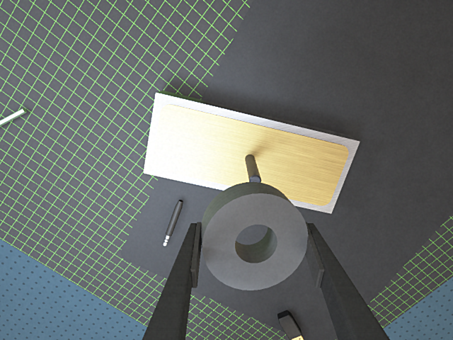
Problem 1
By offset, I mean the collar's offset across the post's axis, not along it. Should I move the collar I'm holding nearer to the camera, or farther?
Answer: I should move it farther.
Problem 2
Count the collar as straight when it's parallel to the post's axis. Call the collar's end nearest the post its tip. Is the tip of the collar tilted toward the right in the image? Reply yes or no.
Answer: no
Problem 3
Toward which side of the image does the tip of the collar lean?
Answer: Left
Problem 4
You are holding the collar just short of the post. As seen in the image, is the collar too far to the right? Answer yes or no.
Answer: No
